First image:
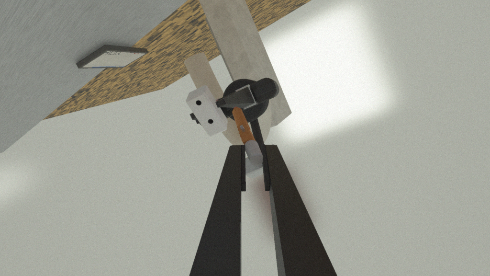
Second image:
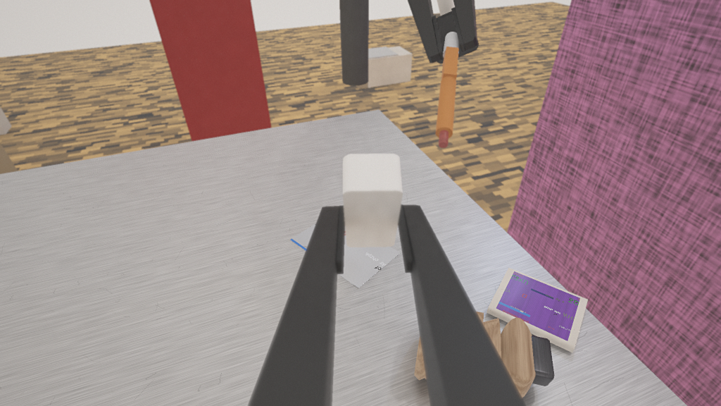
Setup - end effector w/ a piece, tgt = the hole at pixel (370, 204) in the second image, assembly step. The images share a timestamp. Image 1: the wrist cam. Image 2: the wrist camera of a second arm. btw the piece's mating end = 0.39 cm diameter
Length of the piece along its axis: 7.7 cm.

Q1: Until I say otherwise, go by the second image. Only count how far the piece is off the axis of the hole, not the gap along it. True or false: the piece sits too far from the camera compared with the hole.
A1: False

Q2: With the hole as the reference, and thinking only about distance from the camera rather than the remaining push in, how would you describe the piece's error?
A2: Closer to the camera than the target

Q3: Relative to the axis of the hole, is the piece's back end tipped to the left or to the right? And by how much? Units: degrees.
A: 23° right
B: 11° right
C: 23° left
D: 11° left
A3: B

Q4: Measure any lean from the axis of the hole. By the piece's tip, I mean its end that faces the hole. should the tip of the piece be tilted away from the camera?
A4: yes

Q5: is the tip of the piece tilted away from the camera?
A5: no
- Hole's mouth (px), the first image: [198, 102]
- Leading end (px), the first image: [236, 109]
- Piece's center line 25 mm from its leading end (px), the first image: [241, 121]
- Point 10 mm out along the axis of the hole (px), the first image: [196, 108]
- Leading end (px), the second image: [443, 145]
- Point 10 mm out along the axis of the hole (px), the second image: [369, 184]
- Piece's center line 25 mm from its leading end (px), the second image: [446, 104]
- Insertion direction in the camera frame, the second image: [0.02, 0.85, -0.52]
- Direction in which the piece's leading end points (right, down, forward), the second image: [-0.18, 0.82, -0.55]
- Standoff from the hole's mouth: 23 mm
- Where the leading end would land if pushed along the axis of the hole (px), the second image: [450, 191]
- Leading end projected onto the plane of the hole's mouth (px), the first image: [236, 96]
